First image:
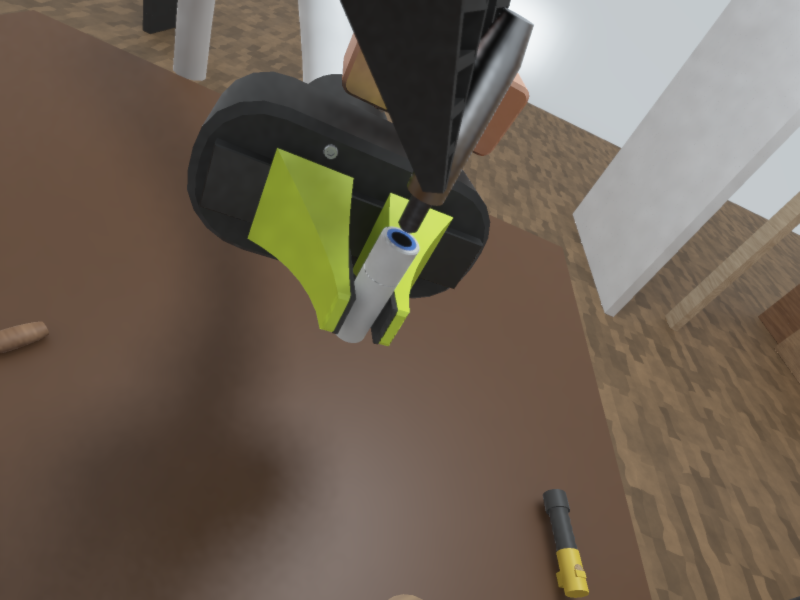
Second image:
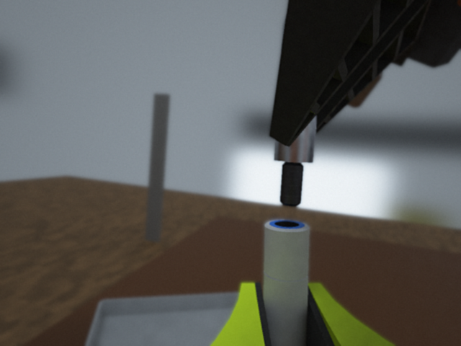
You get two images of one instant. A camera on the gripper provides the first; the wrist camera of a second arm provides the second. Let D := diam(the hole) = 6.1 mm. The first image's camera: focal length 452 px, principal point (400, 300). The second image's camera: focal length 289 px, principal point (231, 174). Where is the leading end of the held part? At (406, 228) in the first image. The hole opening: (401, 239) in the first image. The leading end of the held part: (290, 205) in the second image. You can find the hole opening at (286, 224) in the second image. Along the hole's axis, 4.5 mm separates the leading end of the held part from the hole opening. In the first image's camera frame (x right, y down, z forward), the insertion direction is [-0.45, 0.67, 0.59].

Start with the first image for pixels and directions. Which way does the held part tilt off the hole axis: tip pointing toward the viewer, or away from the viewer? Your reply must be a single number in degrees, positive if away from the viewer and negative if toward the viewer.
1.8
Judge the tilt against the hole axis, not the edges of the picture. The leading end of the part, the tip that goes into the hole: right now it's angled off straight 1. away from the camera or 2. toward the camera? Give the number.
1
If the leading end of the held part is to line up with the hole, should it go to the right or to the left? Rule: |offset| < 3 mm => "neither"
neither
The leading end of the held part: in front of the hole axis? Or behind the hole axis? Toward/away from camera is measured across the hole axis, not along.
in front
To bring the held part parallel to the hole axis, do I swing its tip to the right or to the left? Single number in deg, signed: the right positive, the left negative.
-2.3
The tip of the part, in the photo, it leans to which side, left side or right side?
right
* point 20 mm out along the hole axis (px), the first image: (439, 176)
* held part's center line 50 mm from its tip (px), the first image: (517, 20)
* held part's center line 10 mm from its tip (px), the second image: (292, 165)
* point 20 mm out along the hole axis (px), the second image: (288, 143)
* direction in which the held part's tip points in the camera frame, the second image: [-0.05, 1.00, 0.08]
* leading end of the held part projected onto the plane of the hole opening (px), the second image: (289, 222)
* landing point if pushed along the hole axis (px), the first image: (398, 241)
